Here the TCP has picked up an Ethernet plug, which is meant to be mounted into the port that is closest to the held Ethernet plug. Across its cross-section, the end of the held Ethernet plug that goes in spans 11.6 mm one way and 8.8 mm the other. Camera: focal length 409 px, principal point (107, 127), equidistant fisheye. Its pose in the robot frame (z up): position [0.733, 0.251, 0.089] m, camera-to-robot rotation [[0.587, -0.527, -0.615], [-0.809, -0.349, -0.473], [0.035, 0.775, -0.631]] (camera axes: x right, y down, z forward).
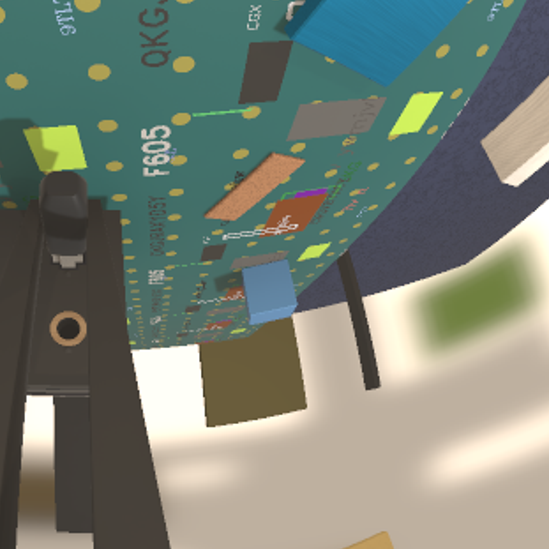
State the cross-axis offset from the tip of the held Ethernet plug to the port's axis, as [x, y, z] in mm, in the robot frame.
[0.0, 0.0, -1.1]
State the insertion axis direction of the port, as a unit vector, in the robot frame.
[-0.83, -0.55, 0.00]
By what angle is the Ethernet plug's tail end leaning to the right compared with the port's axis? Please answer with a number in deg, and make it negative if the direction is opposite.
0.6
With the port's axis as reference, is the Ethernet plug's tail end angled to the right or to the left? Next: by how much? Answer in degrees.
0.6 degrees right
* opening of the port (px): (68, 254)
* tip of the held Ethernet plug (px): (68, 254)
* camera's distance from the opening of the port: 16.7 cm
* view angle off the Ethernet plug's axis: 21.4 degrees
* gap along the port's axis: 2.4 mm
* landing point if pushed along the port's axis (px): (68, 256)
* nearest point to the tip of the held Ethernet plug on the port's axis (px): (68, 252)
